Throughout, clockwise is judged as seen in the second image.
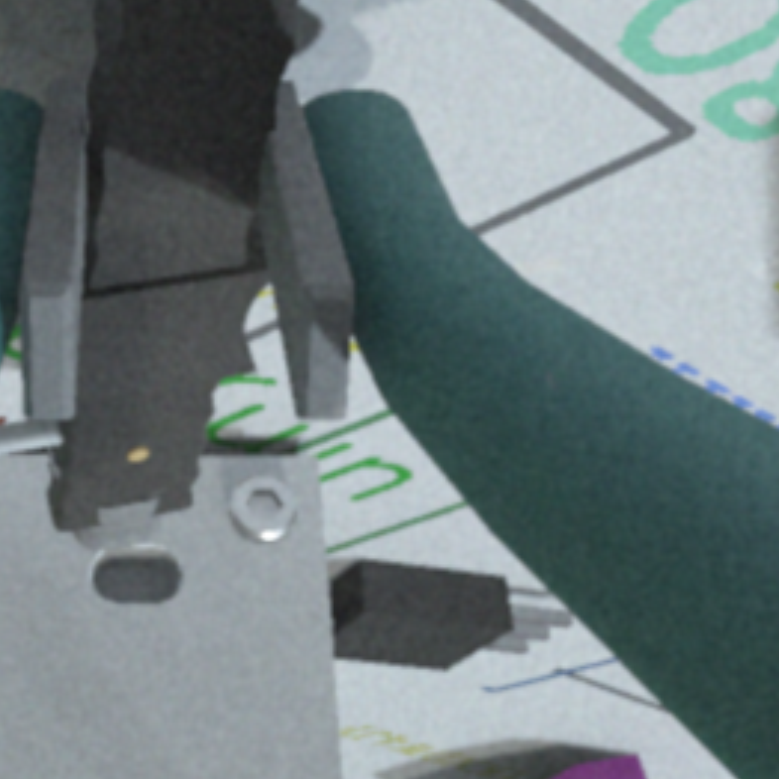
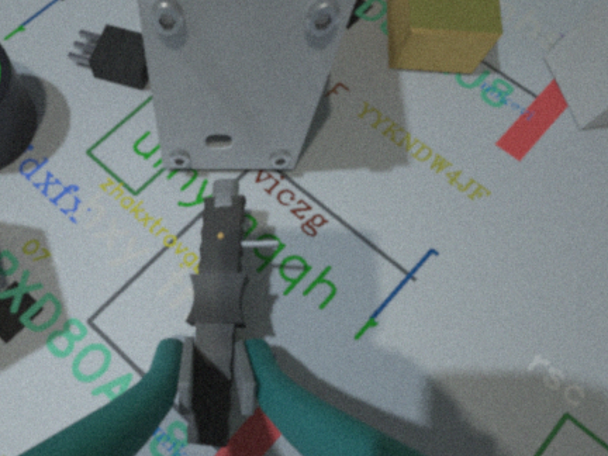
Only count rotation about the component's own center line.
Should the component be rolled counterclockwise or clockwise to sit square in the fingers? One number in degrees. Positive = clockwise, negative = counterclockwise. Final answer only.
14

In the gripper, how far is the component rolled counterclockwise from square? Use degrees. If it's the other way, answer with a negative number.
14

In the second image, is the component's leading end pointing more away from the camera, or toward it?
Away
